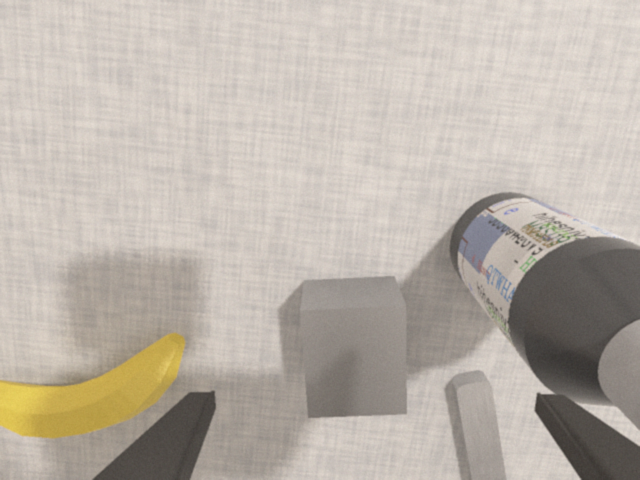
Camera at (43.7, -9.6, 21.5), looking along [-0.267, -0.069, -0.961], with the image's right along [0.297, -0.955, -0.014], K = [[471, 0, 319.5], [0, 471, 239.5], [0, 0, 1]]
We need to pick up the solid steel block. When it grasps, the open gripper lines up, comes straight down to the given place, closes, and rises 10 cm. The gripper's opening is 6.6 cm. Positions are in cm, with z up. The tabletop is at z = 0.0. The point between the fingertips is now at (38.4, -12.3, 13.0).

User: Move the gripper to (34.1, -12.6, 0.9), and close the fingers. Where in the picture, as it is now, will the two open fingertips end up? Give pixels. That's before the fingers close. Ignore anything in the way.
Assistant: (256, 323) and (394, 323)

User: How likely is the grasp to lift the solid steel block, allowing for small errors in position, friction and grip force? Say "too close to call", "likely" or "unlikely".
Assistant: too close to call

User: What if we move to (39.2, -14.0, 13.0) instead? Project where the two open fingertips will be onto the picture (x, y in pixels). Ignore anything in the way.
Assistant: (303, 385) and (627, 387)
